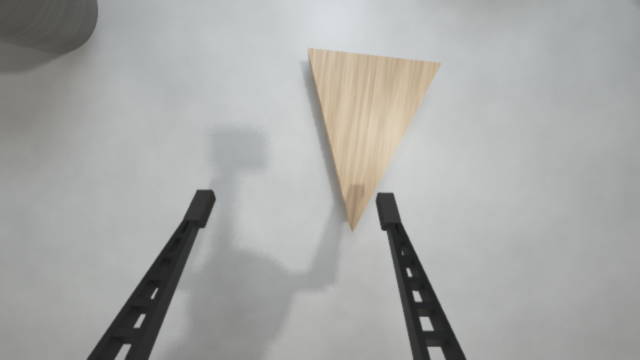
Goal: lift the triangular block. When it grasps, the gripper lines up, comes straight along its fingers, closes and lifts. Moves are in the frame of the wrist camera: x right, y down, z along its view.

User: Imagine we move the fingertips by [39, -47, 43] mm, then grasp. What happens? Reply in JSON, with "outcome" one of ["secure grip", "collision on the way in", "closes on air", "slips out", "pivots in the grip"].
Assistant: {"outcome": "secure grip"}

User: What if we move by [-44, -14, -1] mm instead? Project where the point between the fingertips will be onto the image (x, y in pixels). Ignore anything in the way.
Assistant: [204, 167]

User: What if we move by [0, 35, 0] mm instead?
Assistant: [295, 267]

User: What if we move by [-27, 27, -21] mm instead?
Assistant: [224, 264]

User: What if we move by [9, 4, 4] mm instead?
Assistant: [314, 203]
